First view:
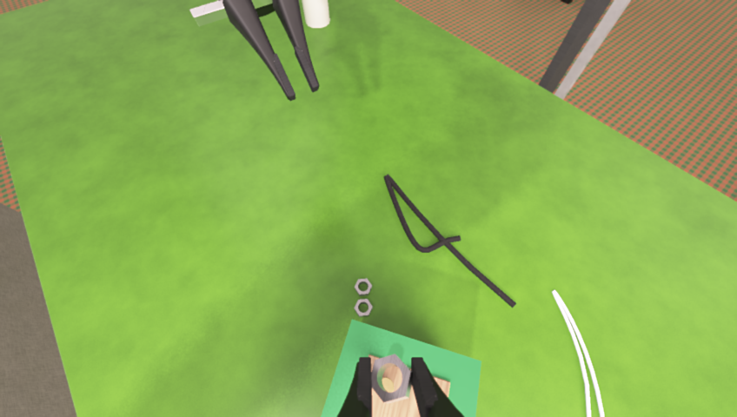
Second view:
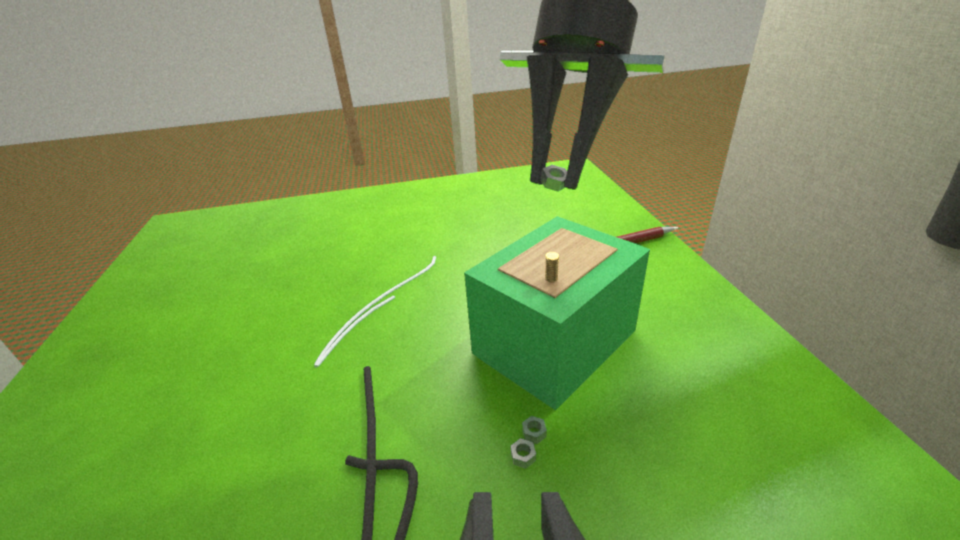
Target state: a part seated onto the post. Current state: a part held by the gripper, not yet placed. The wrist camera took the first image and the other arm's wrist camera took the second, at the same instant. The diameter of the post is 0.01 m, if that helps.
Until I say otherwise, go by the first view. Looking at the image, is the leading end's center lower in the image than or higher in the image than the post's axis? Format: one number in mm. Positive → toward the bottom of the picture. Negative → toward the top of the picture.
-2.4

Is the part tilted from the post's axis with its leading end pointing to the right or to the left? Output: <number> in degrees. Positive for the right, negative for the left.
17

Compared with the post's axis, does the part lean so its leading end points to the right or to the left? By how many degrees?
Right, 17°
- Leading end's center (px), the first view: (393, 379)
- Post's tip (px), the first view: (385, 386)
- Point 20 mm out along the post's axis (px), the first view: (387, 386)
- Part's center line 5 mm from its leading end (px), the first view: (391, 378)
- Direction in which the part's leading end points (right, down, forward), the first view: [0.29, 0.55, 0.78]
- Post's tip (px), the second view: (552, 255)
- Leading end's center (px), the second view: (553, 183)
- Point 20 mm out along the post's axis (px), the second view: (553, 231)
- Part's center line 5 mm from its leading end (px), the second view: (555, 177)
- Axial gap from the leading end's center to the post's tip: 57.1 mm
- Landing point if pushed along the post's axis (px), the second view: (550, 257)
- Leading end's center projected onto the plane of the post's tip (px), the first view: (386, 381)

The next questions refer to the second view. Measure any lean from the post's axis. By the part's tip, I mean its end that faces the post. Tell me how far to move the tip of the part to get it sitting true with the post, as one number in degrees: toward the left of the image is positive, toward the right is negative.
-14°

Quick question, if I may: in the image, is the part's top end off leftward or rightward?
It is off 14° rightward.

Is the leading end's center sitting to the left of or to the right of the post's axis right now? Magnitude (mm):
Left, 1.3 mm
